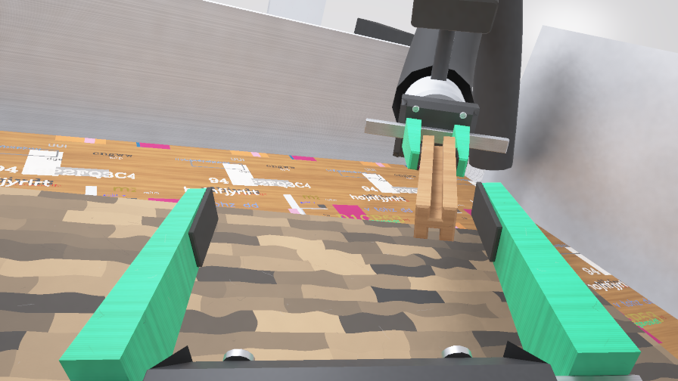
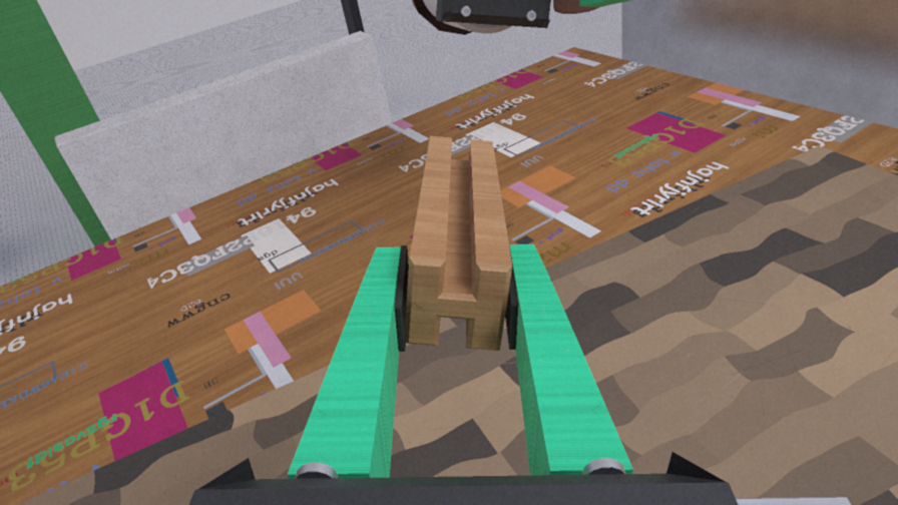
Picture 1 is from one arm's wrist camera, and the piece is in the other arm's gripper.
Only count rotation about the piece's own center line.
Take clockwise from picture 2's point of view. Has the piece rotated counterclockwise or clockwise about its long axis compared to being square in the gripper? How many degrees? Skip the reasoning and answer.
clockwise, 6 degrees

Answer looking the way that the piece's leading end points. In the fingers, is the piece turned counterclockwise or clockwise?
clockwise

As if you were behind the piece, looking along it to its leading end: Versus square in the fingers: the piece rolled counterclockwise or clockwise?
clockwise

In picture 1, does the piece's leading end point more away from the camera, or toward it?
toward

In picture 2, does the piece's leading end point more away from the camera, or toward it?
away

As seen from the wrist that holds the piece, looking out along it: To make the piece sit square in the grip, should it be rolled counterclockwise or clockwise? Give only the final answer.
counterclockwise
